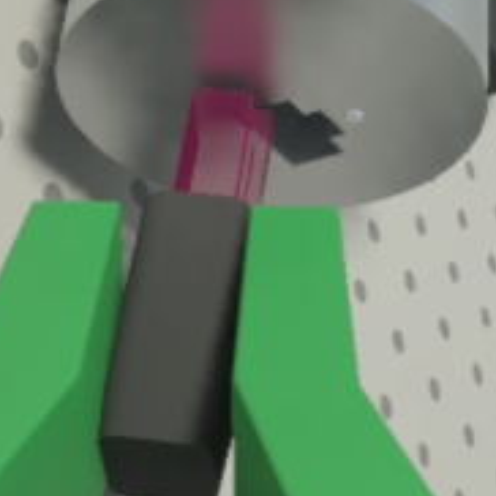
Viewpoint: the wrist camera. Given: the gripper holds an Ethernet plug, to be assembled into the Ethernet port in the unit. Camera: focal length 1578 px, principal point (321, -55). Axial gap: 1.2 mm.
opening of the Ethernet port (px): (291, 133)
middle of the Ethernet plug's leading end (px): (225, 117)
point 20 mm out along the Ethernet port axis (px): (276, 288)
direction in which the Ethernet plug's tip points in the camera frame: [0.12, -0.76, 0.64]
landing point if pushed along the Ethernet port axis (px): (226, 108)
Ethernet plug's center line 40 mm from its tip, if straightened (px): (182, 457)
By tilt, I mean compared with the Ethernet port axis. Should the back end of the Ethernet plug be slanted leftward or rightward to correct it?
It should be slanted rightward.
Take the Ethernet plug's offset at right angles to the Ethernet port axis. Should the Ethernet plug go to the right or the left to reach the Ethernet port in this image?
The right
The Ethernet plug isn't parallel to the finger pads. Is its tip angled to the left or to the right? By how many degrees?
right, 5°
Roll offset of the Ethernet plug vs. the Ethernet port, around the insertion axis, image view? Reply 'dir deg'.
cw 32
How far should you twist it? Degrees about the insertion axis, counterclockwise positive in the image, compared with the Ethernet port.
+32
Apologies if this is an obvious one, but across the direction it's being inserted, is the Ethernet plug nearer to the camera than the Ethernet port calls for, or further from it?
nearer
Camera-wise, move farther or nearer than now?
Farther
